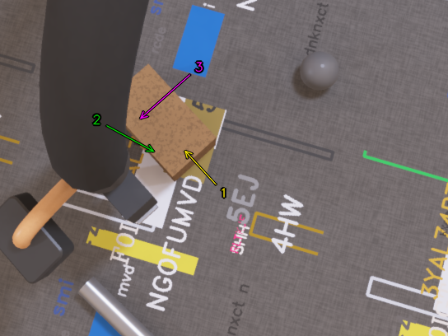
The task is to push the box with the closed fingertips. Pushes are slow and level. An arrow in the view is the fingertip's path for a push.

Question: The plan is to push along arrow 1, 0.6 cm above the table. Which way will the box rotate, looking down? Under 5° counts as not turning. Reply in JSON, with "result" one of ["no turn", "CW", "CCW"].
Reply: {"result": "no turn"}
